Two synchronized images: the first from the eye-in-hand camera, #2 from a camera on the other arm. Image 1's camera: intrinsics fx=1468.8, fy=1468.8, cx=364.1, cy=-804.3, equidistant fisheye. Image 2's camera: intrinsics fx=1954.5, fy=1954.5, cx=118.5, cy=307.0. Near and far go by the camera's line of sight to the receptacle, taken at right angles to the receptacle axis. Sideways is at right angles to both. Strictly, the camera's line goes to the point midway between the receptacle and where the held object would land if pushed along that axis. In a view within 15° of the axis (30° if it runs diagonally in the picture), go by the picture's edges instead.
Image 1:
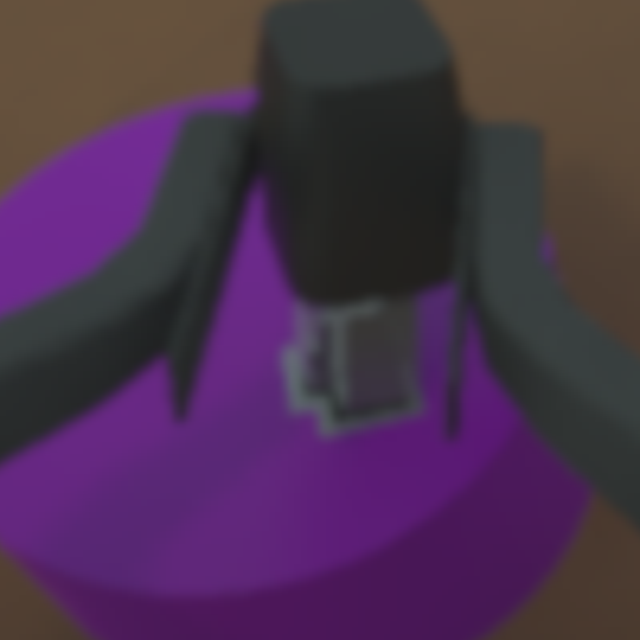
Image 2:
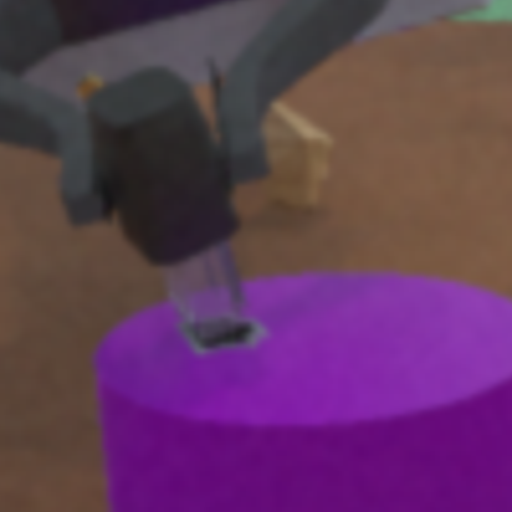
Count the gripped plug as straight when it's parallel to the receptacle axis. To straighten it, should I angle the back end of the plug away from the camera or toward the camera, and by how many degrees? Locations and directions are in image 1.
Toward the camera, 8 degrees

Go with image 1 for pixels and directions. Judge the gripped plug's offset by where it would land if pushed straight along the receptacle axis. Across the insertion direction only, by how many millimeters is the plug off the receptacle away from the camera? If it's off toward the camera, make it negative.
-1.5 mm

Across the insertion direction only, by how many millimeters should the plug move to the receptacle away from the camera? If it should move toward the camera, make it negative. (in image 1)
+1.5 mm

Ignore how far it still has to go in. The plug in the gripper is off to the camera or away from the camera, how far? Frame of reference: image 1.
To the camera, 1.5 mm.

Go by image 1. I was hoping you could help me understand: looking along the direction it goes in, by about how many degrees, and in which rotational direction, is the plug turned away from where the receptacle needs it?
9° counterclockwise

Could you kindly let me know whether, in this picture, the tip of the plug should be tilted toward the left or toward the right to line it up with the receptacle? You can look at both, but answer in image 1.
The tip should be tilted toward the right.

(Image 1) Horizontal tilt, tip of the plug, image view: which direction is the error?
Left
